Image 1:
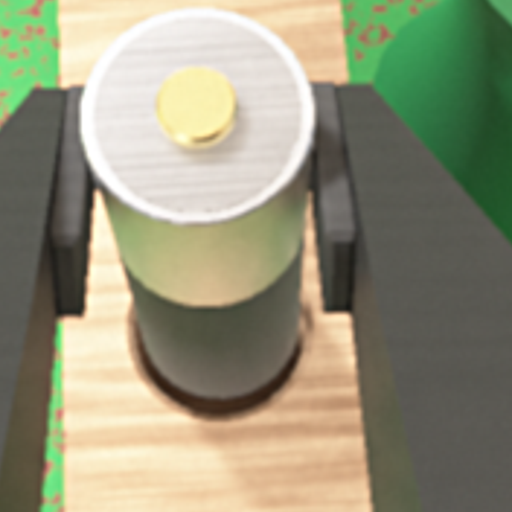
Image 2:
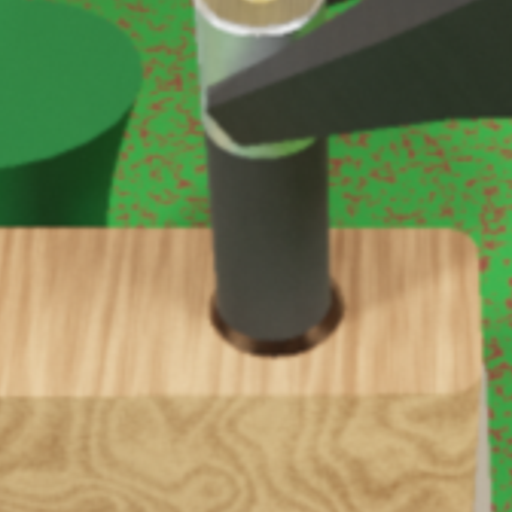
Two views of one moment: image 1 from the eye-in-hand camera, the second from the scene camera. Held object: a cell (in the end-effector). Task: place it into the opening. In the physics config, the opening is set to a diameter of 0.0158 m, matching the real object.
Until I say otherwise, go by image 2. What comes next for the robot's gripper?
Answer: It's lined up and straight, so guide it straight in.
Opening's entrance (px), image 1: (219, 325)
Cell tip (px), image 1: (220, 318)
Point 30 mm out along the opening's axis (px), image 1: (207, 224)
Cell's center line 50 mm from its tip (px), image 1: (197, 110)
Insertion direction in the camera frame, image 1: [0.02, 0.45, 0.89]
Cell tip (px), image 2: (274, 299)
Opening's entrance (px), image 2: (277, 307)
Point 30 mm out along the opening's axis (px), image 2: (269, 132)
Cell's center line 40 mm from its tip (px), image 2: (263, 58)
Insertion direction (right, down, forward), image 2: [-0.07, 0.73, 0.68]
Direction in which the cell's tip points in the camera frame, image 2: [-0.07, 0.73, 0.68]
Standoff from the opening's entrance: 1.3 mm
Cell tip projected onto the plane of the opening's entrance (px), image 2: (274, 306)
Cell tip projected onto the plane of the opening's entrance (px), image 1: (220, 322)
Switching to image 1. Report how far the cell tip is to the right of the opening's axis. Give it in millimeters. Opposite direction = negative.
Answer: 0.1
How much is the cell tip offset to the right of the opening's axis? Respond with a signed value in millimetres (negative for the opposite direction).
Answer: 0.1
